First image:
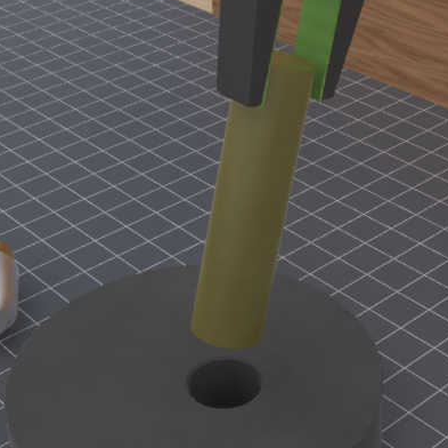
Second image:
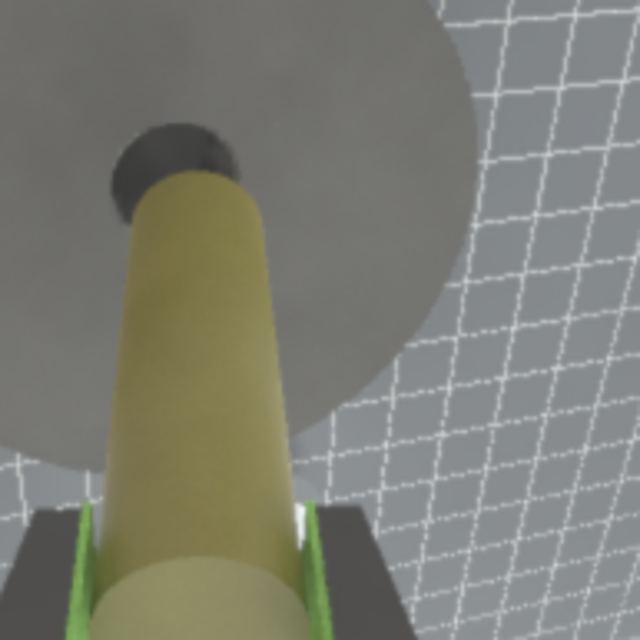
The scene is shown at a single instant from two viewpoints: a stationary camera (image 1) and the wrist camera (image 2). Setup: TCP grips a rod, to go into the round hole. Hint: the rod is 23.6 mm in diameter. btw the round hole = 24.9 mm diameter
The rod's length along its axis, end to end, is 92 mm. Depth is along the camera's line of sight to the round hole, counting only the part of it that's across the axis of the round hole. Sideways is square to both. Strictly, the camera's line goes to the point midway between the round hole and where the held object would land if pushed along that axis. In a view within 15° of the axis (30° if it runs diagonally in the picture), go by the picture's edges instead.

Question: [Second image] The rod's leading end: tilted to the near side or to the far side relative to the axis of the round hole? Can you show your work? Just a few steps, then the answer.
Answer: Leading end at (197, 232)
50 mm back along its center line: (198, 399)
If it were straight, that would be at (287, 396)
The difference has a component of 33.1 px to the near side
At about 5.41 px/mm, that's 33.1 / 5.41 = 6.1 mm
Its tail end leans asin(6.1 / 50) = 7° that way, so its leading end points to the far side
=> far side

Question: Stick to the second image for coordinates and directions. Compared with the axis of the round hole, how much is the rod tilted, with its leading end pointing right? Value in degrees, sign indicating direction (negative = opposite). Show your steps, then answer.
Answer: Leading end at (197, 232)
50 mm back along its center line: (198, 399)
If it were straight, that would be at (287, 396)
The difference has a component of 78.9 px left
At about 7.12 px/mm, that's 78.9 / 7.12 = 11.1 mm
Its tail end leans asin(11.1 / 50) = 13° that way, so its leading end points right
=> 13

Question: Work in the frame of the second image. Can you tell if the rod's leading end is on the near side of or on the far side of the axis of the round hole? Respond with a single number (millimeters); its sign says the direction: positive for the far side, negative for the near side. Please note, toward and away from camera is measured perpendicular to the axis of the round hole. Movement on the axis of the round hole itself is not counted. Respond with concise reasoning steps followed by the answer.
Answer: The second image: leading end at (197, 232), round hole at (174, 184)
The first image: leading end at (226, 330), round hole at (225, 381)
Let g be the gap along the axis, d the offset away from the second image's camera, and s the offset to the right in the second image
s ≈ -0.6 mm
In the second image it looks 9.2 mm out along the axis: 0.48 g + 0.87 d = 9.2
In the first image it looks 16.1 mm out along the axis: 0.77 g + 0.29 d - 0.57 s = 16.1
Solving: g = 20.8 mm, d = -0.9 mm
=> -0.9
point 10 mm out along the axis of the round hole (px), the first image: (223, 357)
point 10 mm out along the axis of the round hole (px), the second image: (187, 207)
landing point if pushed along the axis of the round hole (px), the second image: (169, 182)
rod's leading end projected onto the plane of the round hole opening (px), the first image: (228, 380)

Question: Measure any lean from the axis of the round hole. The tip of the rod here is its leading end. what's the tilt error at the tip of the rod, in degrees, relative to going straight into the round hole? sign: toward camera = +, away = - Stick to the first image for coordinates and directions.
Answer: +8°

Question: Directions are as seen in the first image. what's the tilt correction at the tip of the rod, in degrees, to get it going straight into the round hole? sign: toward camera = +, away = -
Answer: -8°

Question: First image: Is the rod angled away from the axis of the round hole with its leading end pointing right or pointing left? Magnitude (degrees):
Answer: left, 12°

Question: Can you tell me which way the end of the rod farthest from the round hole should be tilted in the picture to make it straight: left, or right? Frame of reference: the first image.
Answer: Left
